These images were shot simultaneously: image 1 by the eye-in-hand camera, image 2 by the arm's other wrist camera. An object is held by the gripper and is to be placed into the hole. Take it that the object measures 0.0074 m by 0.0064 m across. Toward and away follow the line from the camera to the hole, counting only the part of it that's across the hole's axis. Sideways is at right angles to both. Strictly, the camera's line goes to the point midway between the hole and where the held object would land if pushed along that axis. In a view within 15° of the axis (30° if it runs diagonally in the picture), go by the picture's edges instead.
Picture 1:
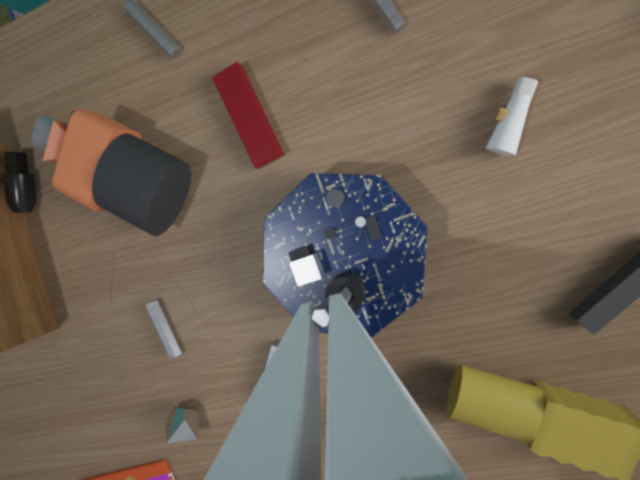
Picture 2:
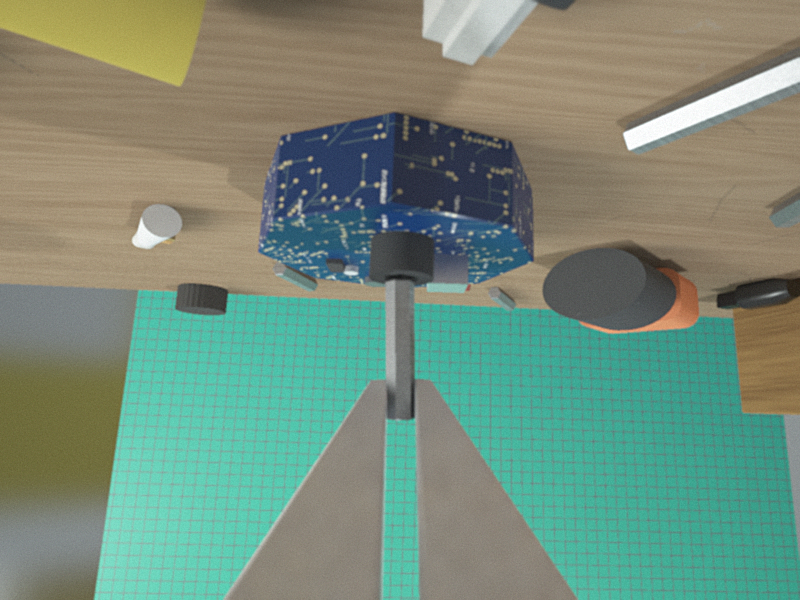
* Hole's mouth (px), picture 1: [343, 296]
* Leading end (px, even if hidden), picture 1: [343, 294]
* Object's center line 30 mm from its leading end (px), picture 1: [324, 314]
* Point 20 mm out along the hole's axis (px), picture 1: [335, 311]
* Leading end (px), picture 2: [399, 280]
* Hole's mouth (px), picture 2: [401, 278]
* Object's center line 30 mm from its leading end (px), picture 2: [400, 400]
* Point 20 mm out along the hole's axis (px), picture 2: [398, 357]
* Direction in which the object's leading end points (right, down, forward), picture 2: [-0.01, -0.99, 0.14]
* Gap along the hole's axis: 0 mm
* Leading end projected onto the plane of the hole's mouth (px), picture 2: [400, 279]
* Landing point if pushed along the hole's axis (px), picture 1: [343, 294]
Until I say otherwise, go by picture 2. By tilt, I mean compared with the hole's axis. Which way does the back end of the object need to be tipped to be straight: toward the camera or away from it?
The back end needs to be tipped toward the camera.
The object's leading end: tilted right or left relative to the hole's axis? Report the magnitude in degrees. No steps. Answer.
Left, 3°
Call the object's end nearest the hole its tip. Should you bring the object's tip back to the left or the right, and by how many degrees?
The right, 3°
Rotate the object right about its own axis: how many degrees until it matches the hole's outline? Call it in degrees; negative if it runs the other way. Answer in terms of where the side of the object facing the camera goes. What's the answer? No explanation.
20
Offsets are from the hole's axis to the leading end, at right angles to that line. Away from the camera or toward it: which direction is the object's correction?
Toward the camera.
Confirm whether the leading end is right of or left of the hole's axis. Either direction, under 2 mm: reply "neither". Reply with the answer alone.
neither
